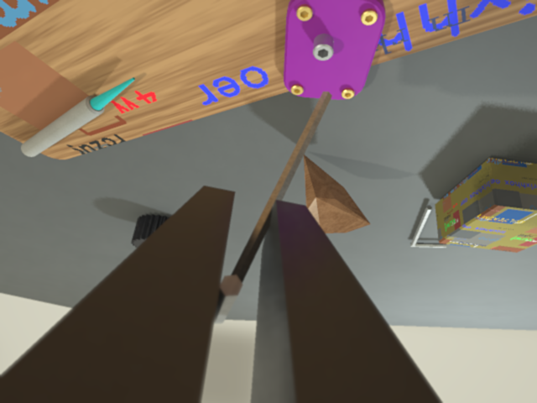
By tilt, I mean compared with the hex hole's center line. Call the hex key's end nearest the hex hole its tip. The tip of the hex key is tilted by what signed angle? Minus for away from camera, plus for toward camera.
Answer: -8°

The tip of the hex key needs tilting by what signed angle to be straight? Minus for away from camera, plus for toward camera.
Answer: +8°

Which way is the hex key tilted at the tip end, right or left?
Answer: Right

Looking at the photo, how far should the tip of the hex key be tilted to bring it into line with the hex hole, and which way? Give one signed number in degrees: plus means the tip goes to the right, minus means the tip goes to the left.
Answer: -17°

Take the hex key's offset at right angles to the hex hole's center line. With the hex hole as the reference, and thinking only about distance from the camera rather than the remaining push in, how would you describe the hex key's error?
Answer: Closer to the camera than the target

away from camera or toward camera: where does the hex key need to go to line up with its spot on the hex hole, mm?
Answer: away from camera, 1 mm

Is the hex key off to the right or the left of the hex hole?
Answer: It's off to the right.

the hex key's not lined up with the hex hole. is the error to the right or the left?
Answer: to the right
